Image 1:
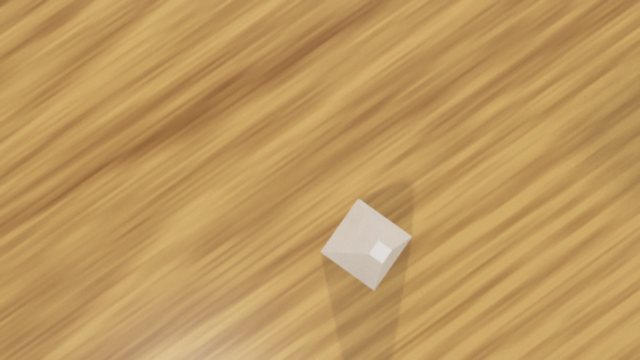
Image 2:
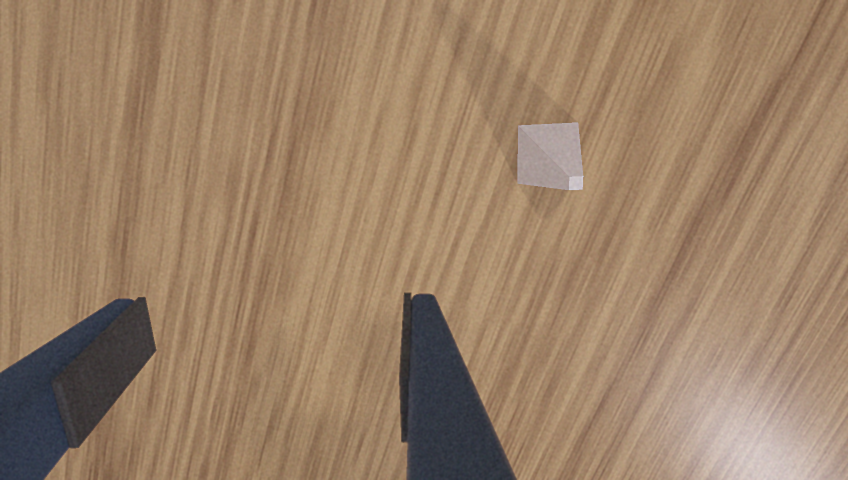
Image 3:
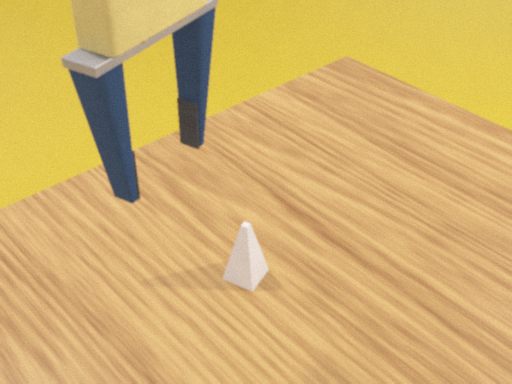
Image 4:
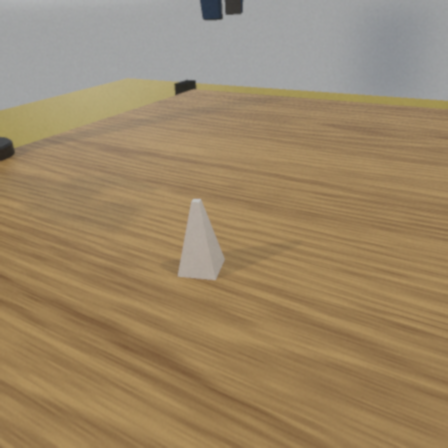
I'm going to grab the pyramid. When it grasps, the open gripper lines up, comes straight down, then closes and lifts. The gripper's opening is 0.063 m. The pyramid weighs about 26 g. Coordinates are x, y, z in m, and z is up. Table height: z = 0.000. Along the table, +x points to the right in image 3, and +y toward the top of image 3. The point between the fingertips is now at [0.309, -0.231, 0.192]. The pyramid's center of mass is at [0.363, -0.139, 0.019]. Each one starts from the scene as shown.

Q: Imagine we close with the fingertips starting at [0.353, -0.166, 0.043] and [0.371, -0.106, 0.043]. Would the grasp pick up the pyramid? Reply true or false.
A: true

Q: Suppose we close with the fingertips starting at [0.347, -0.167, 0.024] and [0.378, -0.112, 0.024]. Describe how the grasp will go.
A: It's held firmly, and lifts cleanly.
